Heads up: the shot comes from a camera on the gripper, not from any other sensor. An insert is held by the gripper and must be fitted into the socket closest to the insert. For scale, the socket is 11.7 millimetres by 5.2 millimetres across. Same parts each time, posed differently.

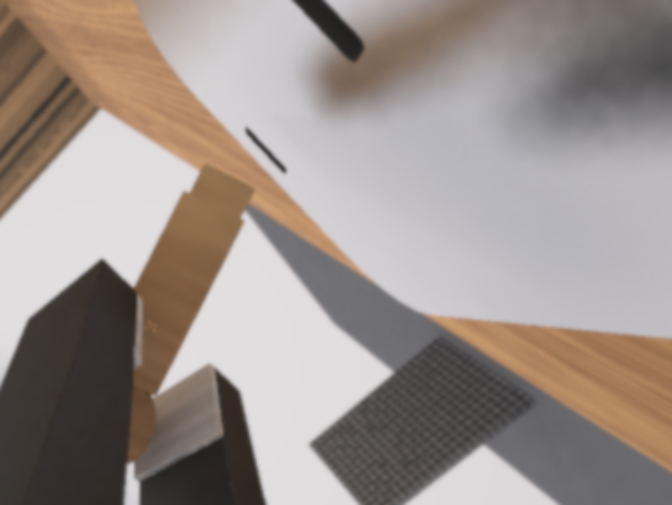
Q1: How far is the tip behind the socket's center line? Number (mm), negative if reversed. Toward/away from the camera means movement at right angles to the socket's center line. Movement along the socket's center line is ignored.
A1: -11.1
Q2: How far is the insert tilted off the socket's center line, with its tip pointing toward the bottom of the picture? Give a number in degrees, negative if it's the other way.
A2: -19
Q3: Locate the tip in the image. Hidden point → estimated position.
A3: (229, 177)
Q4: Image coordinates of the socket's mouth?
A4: (265, 150)

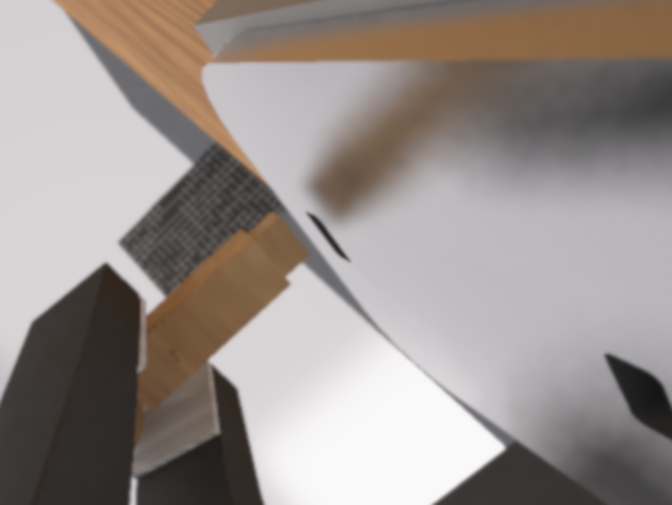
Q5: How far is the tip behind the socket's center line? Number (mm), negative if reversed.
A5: 2.6
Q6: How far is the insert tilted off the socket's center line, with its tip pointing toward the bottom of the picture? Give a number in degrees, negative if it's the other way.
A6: 1
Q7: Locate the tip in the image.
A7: (291, 233)
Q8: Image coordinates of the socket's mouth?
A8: (328, 237)

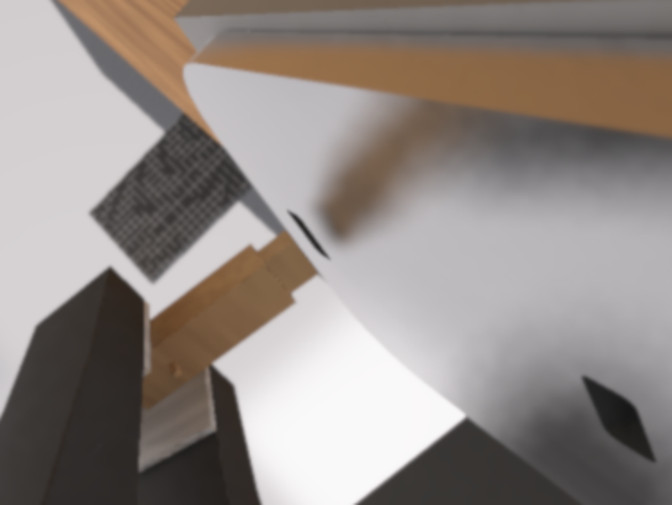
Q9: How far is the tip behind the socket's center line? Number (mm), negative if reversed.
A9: -1.6
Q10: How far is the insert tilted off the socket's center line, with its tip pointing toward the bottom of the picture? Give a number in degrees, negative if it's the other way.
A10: 7
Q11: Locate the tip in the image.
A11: (302, 251)
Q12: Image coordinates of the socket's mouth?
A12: (308, 235)

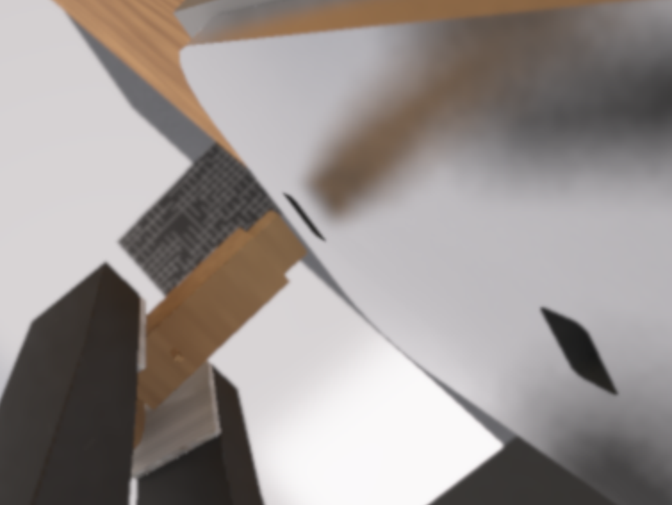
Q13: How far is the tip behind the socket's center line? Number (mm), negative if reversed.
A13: 0.0
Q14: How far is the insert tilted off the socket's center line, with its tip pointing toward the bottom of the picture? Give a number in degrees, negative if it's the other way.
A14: 0
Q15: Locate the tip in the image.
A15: (289, 231)
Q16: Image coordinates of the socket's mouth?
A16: (304, 217)

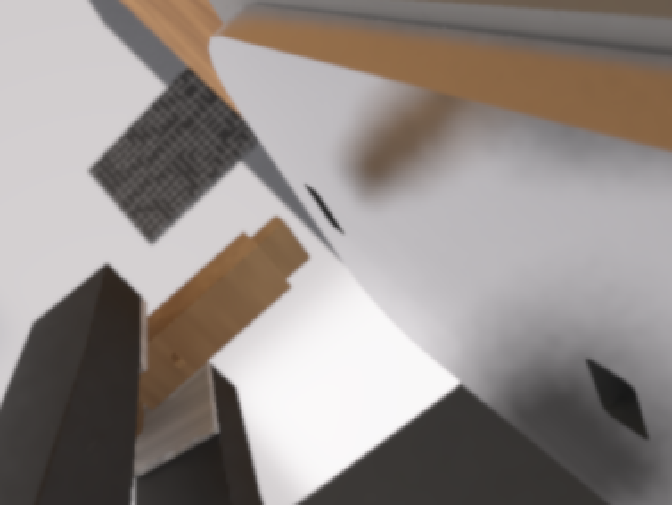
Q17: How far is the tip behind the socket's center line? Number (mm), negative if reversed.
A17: 0.0
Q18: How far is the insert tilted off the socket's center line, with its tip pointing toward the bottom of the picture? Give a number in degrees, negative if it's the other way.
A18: 0
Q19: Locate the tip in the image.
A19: (293, 236)
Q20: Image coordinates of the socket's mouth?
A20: (324, 209)

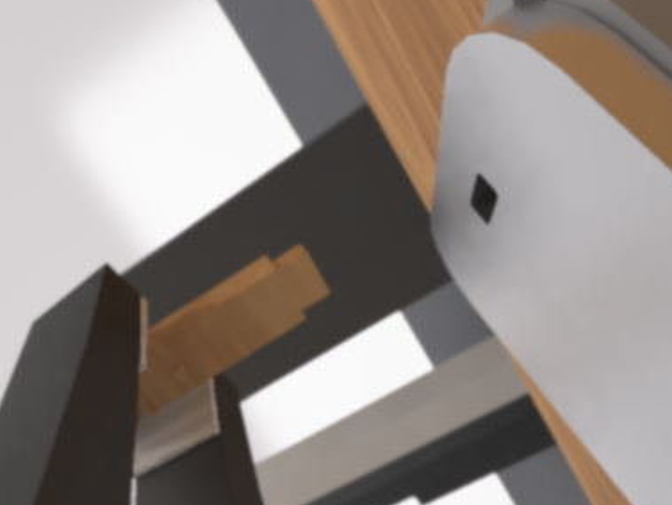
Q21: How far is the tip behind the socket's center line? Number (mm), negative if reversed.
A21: 1.6
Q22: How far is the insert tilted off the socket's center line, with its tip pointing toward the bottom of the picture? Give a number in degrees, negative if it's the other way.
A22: 0
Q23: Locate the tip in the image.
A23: (315, 268)
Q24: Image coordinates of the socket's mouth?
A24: (483, 199)

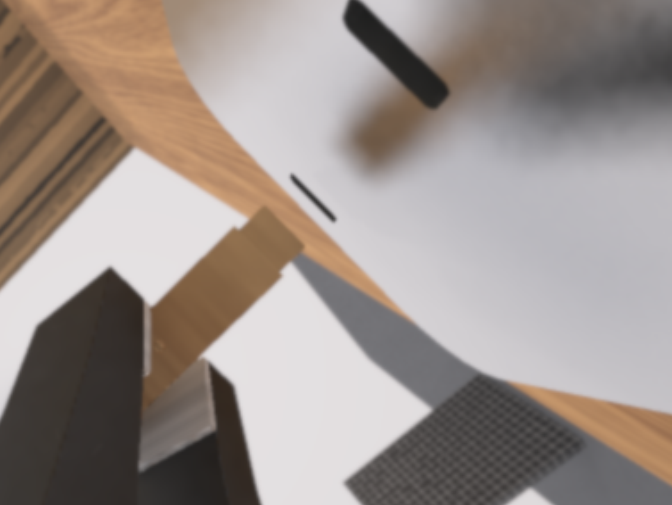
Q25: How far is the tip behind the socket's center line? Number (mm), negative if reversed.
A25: -5.6
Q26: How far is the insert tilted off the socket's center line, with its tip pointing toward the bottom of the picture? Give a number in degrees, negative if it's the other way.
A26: -1
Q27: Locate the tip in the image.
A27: (285, 226)
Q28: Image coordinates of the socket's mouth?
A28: (312, 198)

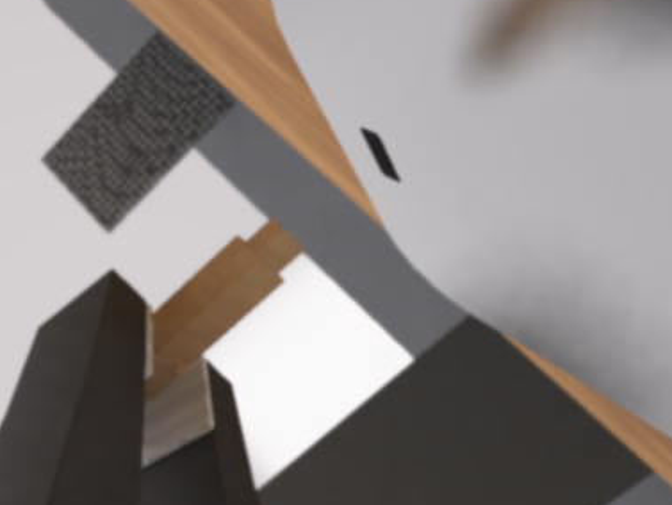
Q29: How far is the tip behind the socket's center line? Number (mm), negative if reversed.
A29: -2.4
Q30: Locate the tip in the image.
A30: (289, 234)
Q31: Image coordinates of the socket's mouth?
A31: (380, 155)
